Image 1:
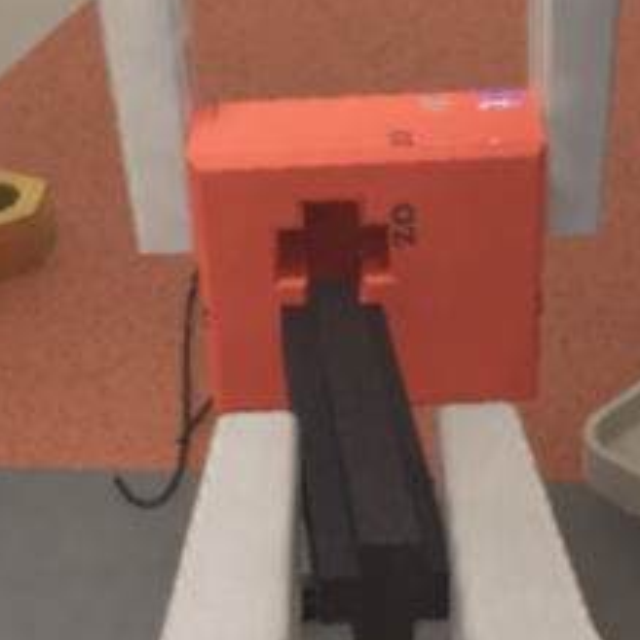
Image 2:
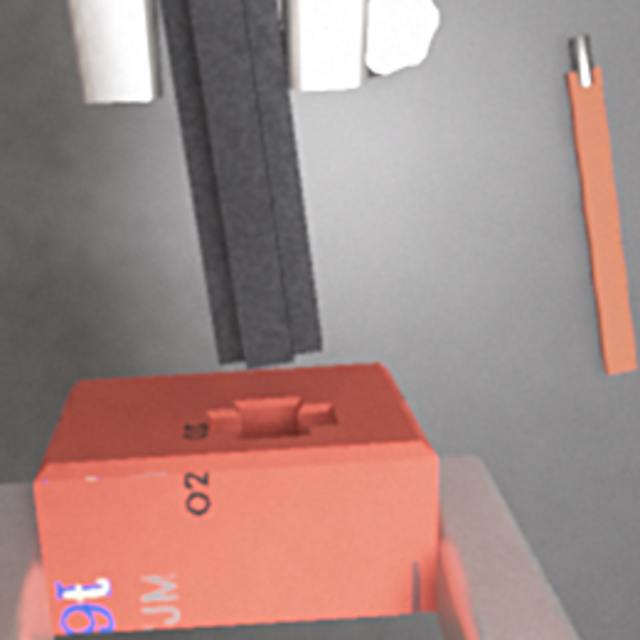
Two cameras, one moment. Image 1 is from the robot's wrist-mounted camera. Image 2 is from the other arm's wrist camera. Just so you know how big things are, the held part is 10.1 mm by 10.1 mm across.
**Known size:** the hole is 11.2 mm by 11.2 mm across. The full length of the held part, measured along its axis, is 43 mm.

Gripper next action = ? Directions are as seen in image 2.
Tilt the held part's back end 5° right, pivoting on its tip. Twist it 4° counterclockwise, as seen from its back end. Move the held part 5.2 mm toward the camera. Then slide it straight in.
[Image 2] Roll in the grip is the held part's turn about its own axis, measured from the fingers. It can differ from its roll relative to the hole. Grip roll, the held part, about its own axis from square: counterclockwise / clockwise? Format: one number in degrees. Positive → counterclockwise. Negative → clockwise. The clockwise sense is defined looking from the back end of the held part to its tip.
-5
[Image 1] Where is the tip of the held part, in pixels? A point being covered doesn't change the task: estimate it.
(330, 323)
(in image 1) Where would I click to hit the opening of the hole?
(334, 255)
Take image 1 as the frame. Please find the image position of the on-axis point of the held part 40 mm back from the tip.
(381, 571)
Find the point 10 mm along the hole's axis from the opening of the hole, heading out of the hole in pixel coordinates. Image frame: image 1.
(334, 299)
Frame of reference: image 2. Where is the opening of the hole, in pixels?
(270, 417)
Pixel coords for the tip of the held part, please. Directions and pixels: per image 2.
(271, 352)
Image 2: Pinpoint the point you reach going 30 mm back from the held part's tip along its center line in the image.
(223, 31)
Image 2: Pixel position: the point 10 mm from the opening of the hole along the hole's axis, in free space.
(265, 314)
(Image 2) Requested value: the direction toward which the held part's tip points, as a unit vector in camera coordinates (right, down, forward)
[0.15, 0.93, 0.33]
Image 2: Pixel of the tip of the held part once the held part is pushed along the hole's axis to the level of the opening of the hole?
(273, 401)
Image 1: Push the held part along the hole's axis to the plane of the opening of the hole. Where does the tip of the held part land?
(330, 300)
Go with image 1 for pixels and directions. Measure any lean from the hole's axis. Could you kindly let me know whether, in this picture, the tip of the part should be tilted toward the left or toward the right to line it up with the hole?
The tip should be tilted toward the right.
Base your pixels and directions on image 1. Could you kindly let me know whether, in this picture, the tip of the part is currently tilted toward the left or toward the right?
The tip is tilted toward the left.
